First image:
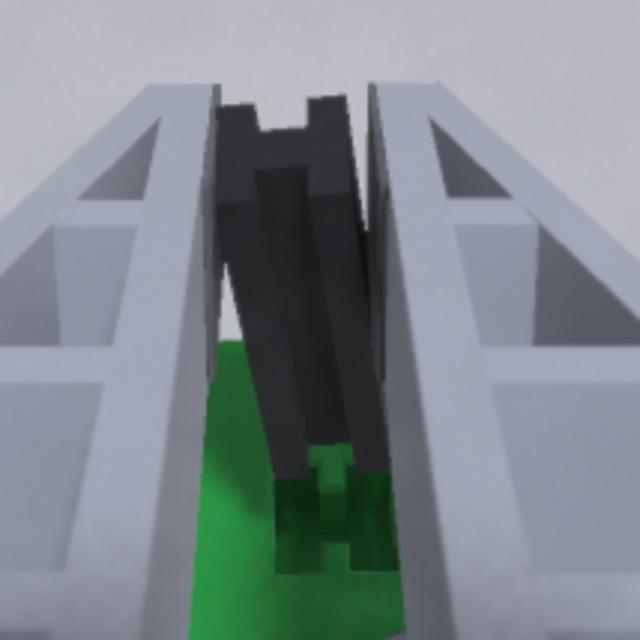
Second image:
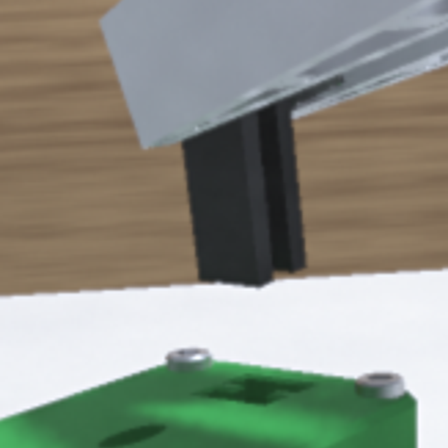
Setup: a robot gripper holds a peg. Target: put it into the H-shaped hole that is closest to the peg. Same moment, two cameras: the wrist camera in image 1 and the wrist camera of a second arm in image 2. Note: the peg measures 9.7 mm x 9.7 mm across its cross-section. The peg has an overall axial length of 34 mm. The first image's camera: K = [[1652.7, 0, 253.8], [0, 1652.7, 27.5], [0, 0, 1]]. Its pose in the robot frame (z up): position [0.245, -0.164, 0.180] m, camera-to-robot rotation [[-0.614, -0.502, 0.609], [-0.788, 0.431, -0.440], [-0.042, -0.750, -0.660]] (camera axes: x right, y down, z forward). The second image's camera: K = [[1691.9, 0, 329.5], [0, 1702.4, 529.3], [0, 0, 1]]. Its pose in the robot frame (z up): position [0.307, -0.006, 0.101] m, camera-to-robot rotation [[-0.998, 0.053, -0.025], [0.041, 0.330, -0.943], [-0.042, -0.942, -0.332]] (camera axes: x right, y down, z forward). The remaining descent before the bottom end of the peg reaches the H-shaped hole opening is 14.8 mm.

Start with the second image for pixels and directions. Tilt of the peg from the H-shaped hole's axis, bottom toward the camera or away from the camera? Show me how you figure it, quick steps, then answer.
If it were straight, the peg would be seen about 79° from end-on
It's seen about 75° from end-on
Its upper end leans 79 - 75 = 4° toward the camera, so its bottom points away from the camera
Answer: away
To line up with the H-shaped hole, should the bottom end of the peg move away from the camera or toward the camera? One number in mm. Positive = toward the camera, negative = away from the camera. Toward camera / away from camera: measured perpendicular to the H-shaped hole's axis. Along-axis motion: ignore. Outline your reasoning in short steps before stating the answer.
The second image: bottom at x=253, y=274, H-shaped hole at x=255, y=389
The first image: bottom at x=331, y=425, H-shaped hole at x=333, y=514
Let g be the gap along the axis, d the offset away from the second image's camera, and s the offset to the right in the second image
s ≈ 0.6 mm
In the second image it looks 14.2 mm out along the axis: 0.97 g + 0.25 d = 14.2
In the first image it looks 0.0 mm across the axis (right is positive): 0.77 d + 0.64 s = 0.0
Solving: g = 14.8 mm, d = -0.5 mm
Answer: -0.5
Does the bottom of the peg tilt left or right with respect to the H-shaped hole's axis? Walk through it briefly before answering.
Bottom at x=253, y=274
10 mm back along its center line: x=244, y=194
If it were straight, that would be at x=248, y=193
The difference has a component of 4.4 px left
At about 8.13 px/mm, that's 4.4 / 8.13 = 0.5 mm
Its upper end leans asin(0.5 / 10) = 3° that way, so its bottom points right
Answer: right
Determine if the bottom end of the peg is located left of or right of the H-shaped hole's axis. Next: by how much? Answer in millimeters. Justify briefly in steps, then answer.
Bottom at x=253, y=274, H-shaped hole at x=255, y=389
Gap along the axis ≈ 14.8 mm
Pushed straight in, it lands at x=259, y=389
Its miss has a component of 4.3 px right
Scale that way ≈ 7.8 px/mm
Offset = 4.3 / 7.8 = 0.6 mm
Answer: 0.6 mm right
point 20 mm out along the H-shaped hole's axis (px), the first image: x=331, y=381
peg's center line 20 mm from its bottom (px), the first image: x=304, y=275
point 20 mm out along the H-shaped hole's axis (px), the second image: x=246, y=232
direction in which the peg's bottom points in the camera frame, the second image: [0.09, 0.91, 0.41]
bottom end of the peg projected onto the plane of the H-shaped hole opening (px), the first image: x=333, y=521
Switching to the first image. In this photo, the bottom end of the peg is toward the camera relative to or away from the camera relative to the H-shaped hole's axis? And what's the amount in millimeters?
0.8 mm toward
